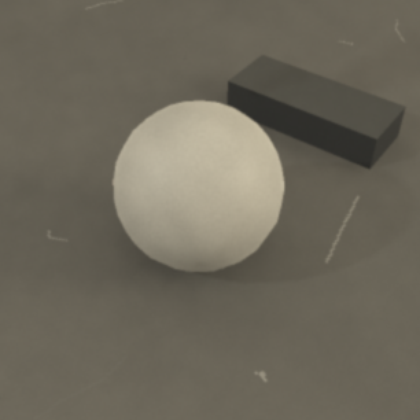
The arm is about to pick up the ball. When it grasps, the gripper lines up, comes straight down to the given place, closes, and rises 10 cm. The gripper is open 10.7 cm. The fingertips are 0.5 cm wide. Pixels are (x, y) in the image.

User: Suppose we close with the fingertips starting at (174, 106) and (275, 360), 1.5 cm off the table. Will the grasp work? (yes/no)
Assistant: yes
